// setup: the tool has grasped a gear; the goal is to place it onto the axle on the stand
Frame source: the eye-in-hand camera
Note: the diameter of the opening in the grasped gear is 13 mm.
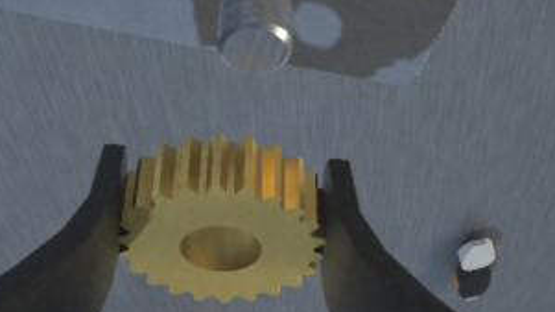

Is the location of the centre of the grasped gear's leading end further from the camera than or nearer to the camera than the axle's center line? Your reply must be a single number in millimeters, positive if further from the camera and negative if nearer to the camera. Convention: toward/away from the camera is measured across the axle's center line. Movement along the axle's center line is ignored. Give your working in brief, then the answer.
Leading end at (223,199), axle at (254,51)
Gap along the axis ≈ 3.4 mm
Pushed straight on, it lands at (224,183)
Its miss has a component of 131.7 px further from the camera
Scale that way ≈ 4.14 px/mm
Offset = 131.7 / 4.14 = 31.8 mm
=> 31.8

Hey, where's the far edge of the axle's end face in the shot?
(253,73)

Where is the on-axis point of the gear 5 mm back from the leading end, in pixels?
(222,224)

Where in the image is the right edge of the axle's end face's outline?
(286,52)

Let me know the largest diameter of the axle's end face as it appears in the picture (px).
64

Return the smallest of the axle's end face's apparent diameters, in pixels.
45

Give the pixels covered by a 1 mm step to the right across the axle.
7.1

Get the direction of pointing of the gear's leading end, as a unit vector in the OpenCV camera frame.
[0.04, -0.68, 0.73]

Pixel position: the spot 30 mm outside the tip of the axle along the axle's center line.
(250,233)

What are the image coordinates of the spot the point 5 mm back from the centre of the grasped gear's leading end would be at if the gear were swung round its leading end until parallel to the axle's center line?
(221,225)
